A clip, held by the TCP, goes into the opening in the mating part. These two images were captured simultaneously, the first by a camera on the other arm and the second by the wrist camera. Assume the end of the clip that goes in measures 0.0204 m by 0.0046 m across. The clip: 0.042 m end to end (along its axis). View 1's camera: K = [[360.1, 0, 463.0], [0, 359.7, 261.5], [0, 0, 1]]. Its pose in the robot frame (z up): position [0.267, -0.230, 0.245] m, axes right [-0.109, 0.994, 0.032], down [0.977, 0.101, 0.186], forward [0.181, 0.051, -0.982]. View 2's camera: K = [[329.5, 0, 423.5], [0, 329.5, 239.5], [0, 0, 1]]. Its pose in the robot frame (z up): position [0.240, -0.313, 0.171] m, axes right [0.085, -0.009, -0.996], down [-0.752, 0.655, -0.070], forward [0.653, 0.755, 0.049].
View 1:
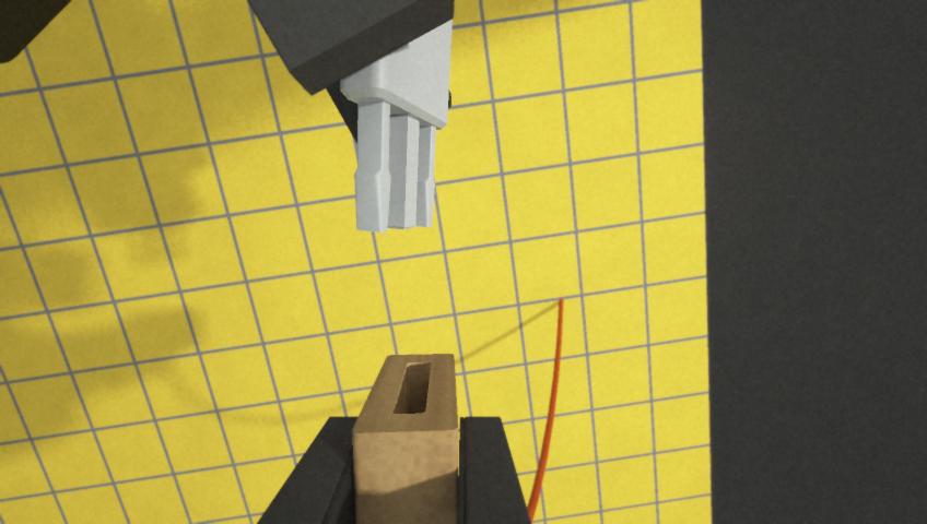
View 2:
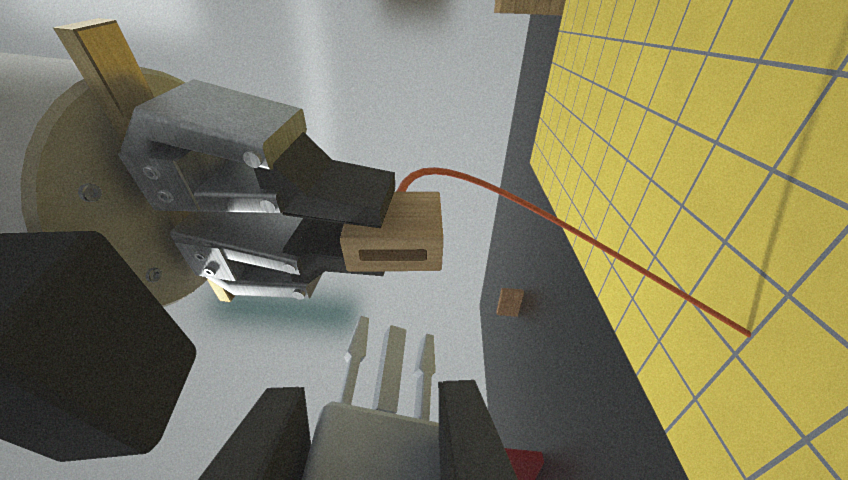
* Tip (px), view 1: (398, 228)
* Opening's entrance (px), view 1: (414, 383)
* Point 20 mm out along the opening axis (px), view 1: (412, 273)
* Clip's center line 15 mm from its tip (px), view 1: (401, 140)
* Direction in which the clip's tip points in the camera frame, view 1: [-0.06, 0.98, 0.17]
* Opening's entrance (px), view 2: (393, 255)
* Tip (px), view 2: (395, 330)
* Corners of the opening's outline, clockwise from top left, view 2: (357, 249), (427, 249), (427, 260), (360, 261)
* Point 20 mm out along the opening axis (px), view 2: (388, 309)
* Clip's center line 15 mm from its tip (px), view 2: (386, 395)
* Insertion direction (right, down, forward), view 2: [-0.01, -0.68, 0.74]
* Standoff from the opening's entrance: 27.8 mm
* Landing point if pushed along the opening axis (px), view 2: (400, 249)
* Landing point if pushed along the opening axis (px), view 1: (402, 378)
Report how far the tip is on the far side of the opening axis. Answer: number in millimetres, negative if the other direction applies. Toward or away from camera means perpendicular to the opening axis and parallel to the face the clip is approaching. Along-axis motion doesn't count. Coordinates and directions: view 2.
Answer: -2.7
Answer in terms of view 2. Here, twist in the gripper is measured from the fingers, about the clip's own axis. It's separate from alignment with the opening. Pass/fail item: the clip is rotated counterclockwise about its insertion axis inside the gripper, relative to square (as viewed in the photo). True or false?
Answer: False
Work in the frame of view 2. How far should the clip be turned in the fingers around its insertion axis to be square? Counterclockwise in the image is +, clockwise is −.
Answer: 22°
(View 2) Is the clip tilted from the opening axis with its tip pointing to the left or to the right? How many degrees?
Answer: Right, 4°
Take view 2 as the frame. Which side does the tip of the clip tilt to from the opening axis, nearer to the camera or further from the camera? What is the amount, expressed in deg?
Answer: Nearer, 4°
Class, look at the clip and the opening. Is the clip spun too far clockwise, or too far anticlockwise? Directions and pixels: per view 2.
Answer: clockwise
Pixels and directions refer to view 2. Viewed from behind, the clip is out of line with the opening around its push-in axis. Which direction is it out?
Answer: Clockwise
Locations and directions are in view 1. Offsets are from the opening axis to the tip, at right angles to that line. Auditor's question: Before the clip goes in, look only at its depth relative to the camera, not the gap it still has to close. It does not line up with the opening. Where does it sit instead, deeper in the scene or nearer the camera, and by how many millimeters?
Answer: Deeper in the scene, 2.6 mm
